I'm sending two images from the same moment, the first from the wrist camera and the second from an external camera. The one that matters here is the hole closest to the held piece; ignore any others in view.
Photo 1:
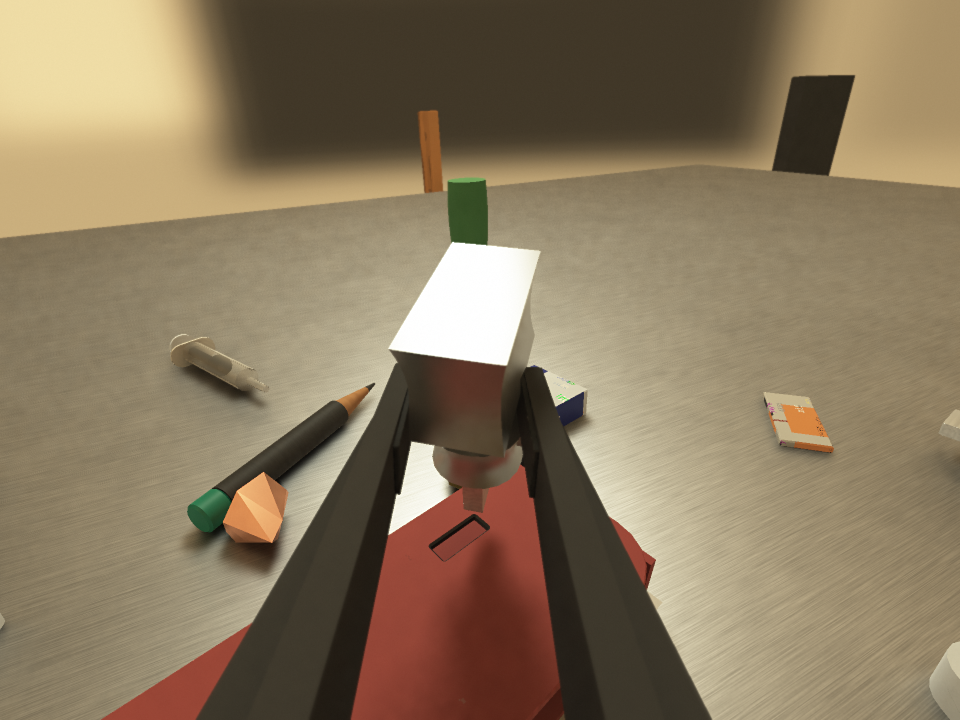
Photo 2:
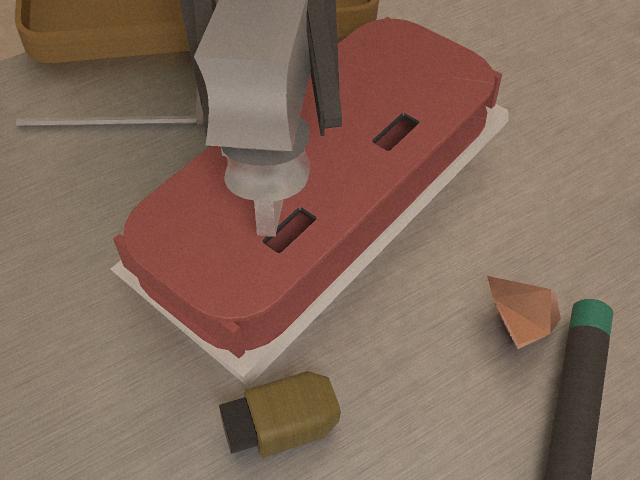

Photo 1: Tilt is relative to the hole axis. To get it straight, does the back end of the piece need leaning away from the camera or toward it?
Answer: Away from the camera
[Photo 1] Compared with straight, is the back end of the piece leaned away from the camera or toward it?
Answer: Toward the camera
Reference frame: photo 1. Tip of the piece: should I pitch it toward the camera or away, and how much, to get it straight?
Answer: Toward, 10°
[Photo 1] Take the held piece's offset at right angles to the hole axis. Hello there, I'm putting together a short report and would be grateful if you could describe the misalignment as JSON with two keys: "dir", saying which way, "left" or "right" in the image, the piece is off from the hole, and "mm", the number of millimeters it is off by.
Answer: {"dir": "right", "mm": 6}
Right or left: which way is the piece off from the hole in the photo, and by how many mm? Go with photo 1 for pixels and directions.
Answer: Right, 6 mm
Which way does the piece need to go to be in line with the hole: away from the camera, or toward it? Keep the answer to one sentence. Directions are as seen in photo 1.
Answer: It needs to go toward the camera.
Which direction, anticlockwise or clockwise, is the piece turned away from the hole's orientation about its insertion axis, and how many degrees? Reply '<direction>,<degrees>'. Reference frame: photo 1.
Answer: anticlockwise,34
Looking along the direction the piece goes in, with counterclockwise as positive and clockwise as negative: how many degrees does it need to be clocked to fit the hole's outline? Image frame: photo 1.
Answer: -34°
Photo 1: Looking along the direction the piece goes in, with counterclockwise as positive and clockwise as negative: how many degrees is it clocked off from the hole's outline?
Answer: 34°
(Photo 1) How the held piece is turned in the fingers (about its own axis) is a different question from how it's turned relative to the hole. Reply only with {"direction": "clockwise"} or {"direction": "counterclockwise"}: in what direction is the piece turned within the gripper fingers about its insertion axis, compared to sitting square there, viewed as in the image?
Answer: {"direction": "clockwise"}
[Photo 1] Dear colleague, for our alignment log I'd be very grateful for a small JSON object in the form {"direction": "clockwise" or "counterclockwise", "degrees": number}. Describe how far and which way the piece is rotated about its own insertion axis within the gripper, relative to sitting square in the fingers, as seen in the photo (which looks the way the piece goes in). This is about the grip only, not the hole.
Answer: {"direction": "clockwise", "degrees": 13}
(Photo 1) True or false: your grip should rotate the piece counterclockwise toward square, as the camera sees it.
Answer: True
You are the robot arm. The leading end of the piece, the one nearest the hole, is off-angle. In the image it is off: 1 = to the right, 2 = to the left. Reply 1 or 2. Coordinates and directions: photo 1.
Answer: 1
